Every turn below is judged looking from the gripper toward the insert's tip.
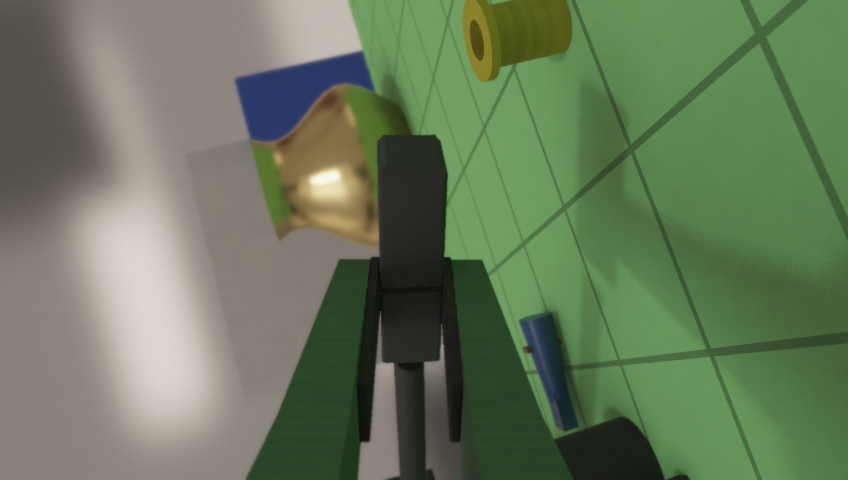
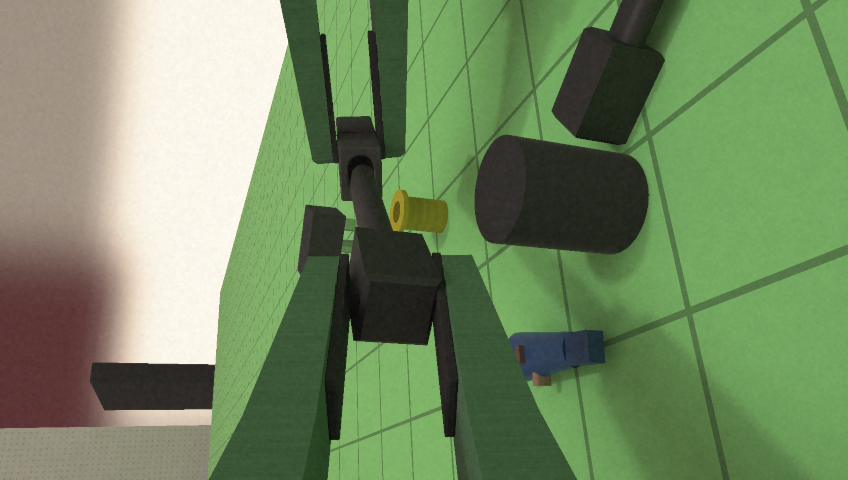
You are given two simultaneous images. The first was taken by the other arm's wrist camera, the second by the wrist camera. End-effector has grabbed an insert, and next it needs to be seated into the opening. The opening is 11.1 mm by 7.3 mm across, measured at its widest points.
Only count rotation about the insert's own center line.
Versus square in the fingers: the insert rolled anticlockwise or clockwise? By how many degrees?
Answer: 10° clockwise
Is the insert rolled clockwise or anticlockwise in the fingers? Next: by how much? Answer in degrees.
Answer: 10° clockwise
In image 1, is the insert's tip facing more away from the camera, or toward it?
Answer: toward
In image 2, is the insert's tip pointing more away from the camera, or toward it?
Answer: away
